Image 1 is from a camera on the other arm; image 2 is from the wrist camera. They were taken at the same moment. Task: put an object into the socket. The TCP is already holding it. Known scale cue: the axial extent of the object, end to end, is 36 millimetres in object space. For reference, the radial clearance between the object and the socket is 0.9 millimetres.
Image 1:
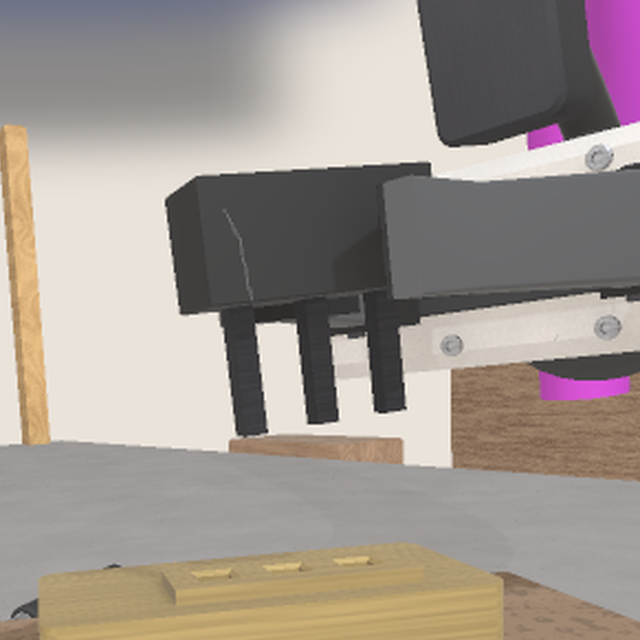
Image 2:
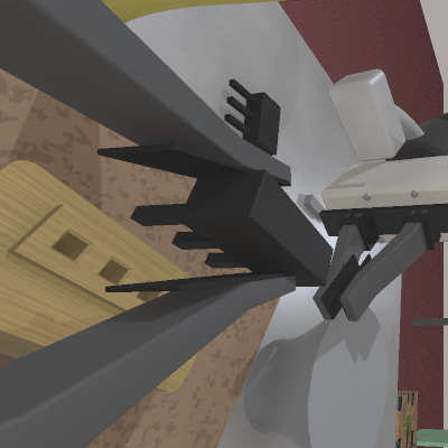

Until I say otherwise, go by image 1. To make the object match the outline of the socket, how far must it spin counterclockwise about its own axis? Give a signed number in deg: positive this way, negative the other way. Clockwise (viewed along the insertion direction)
-10
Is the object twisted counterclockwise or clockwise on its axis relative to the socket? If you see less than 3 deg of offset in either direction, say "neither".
counterclockwise
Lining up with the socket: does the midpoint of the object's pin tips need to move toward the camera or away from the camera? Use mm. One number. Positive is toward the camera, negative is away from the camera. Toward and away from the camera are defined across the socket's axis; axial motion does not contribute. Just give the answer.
-3.8
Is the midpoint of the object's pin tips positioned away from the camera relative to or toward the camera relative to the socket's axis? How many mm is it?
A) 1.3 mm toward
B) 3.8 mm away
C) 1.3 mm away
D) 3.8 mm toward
D
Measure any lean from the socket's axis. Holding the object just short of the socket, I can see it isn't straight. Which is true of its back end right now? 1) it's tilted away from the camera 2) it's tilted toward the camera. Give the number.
2
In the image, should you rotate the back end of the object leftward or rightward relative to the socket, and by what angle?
Rightward, 4°
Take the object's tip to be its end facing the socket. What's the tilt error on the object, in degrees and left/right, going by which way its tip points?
4° right
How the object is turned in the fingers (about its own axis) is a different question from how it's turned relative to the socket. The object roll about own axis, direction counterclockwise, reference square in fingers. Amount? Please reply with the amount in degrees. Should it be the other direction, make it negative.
-29
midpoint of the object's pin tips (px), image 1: (323, 422)
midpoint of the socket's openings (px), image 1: (287, 568)
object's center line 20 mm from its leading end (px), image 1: (309, 289)
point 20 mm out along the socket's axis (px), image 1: (283, 445)
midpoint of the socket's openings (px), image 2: (116, 272)
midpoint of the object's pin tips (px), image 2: (179, 240)
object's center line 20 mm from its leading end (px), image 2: (245, 238)
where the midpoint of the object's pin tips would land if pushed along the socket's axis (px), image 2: (112, 246)
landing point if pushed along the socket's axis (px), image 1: (328, 572)
